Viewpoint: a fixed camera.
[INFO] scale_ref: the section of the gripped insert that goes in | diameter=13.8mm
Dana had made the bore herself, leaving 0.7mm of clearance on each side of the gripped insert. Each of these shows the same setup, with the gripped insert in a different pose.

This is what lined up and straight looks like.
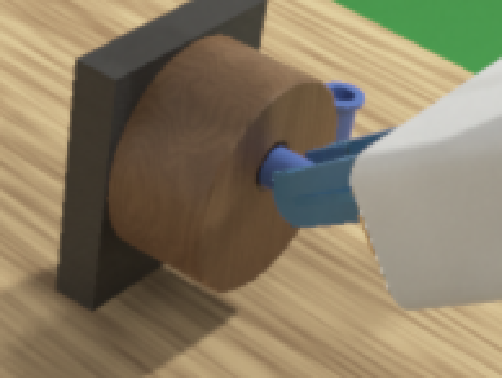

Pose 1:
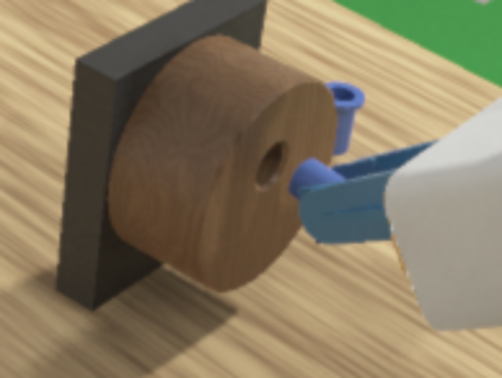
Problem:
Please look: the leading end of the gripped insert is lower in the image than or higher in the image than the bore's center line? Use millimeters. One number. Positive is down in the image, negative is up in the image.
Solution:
-1.2

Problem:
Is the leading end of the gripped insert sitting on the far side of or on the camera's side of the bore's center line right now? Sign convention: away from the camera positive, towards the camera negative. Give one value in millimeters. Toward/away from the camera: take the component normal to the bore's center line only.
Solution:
1.4

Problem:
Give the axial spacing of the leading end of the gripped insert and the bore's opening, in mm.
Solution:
11.3 mm

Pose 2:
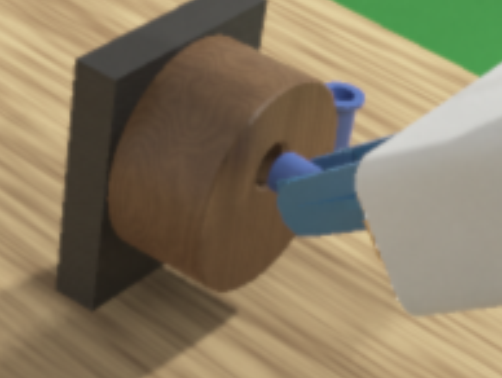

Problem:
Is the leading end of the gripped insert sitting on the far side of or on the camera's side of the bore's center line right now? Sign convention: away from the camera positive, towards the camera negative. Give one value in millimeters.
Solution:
-5.9

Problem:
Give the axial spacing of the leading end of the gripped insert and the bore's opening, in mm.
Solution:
6.9 mm

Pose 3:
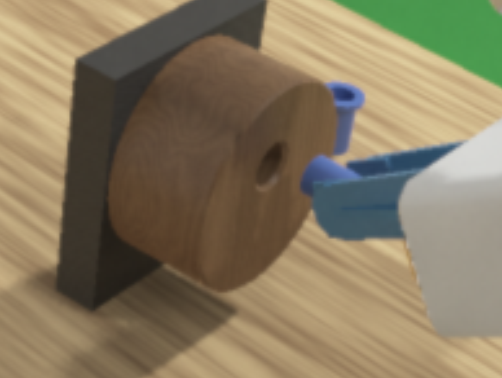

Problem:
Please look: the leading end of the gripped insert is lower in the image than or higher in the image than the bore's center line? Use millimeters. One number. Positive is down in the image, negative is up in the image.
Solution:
-3.5

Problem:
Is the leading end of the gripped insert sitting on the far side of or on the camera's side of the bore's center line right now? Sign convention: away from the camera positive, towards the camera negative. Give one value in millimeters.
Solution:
8.1

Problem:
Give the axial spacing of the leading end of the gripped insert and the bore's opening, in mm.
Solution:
10.9 mm

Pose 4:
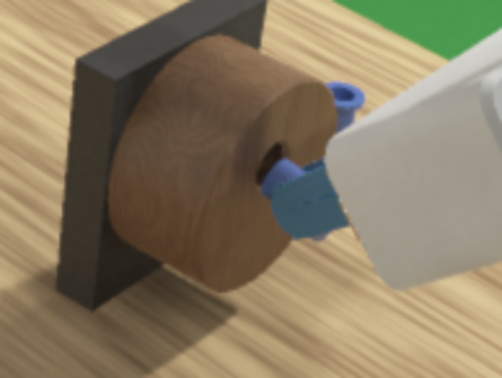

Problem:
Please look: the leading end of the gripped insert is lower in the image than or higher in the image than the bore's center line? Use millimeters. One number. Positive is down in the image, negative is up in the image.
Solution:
2.7

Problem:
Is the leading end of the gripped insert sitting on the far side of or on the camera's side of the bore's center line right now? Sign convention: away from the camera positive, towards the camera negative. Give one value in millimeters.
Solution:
0.4

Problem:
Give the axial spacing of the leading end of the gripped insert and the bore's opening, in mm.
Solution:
2.2 mm

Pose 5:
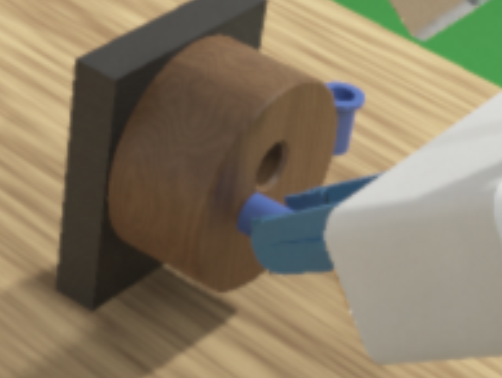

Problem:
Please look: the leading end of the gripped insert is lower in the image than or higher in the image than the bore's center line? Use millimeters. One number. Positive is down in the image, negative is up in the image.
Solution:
16.5

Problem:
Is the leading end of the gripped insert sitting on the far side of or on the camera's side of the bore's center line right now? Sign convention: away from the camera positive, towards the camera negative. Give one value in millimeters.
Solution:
-2.8

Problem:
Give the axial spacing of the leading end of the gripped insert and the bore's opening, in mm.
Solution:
1.8 mm

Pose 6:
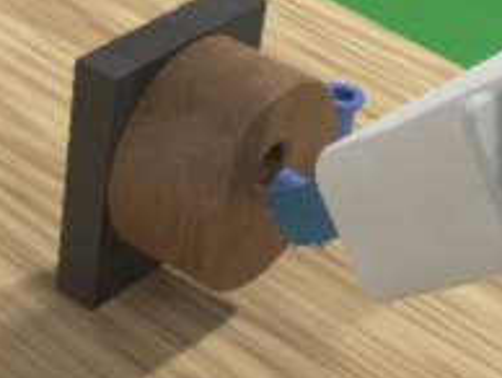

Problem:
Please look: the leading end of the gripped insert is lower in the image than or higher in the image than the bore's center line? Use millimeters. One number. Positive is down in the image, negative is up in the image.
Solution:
5.1

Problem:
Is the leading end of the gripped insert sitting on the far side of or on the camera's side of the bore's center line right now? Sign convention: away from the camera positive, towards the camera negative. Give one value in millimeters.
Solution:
4.8

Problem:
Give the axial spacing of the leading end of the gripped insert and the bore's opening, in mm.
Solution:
1.9 mm
